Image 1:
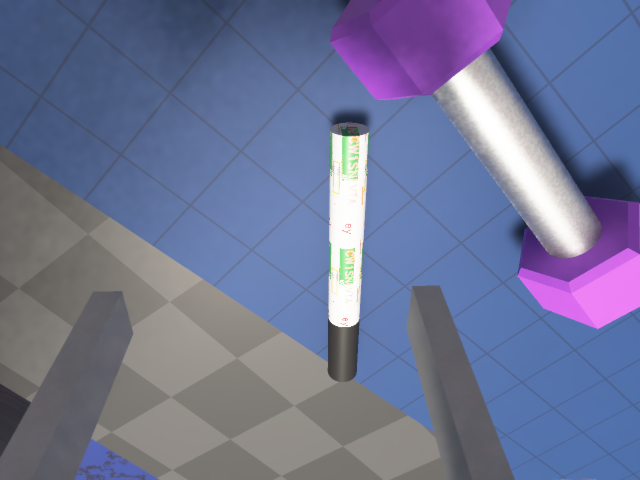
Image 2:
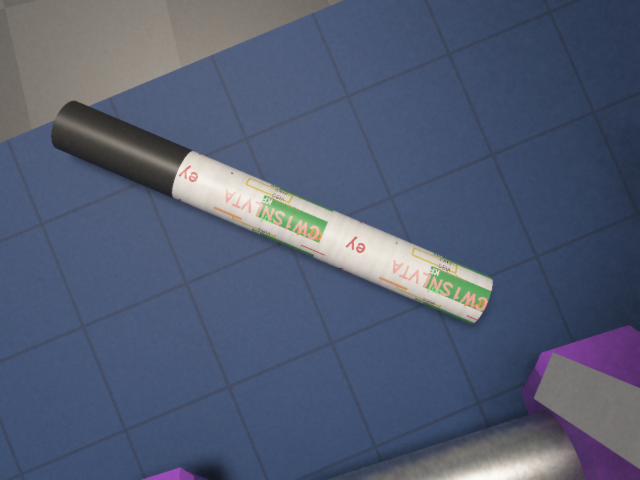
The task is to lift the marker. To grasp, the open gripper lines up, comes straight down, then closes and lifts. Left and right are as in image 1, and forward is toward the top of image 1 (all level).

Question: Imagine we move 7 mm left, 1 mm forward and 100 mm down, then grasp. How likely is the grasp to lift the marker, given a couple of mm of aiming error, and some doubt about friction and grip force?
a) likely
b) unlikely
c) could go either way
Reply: b

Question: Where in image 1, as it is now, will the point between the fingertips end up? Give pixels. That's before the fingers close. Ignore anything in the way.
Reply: [265, 147]

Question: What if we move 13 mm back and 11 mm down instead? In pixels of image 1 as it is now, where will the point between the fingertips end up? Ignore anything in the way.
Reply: [274, 316]

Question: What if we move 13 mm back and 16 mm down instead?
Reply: [276, 305]

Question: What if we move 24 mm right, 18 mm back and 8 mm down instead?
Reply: [360, 335]

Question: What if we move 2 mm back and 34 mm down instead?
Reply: [275, 240]
